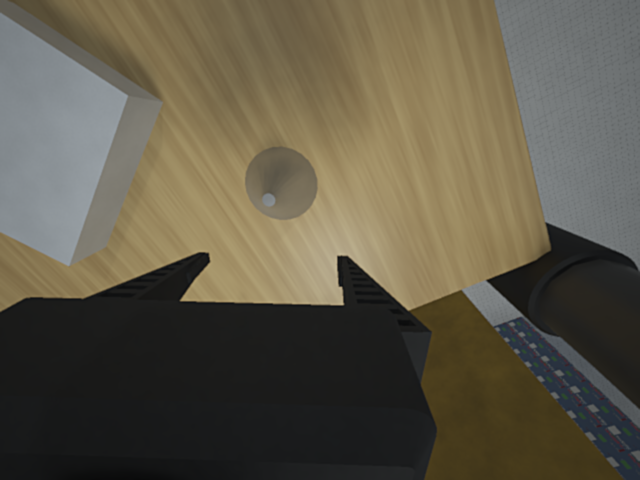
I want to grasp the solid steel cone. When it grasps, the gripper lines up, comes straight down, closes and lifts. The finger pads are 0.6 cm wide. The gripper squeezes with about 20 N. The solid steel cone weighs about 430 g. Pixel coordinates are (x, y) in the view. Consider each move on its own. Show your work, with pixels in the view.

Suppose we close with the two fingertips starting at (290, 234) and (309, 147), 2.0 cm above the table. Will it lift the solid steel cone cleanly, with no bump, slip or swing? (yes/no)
Way in: clear.
The fingers overlap it by 1.1 cm from their tips.
They meet a corner or a slope.
That's too steep for friction to hold.
Answer: no

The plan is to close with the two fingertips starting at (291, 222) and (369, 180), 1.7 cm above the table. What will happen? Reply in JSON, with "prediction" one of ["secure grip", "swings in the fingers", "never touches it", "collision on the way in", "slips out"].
Way in: clear.
Between the pads: nothing. They close 0.3 cm to the side of it.
Answer: {"prediction": "never touches it"}
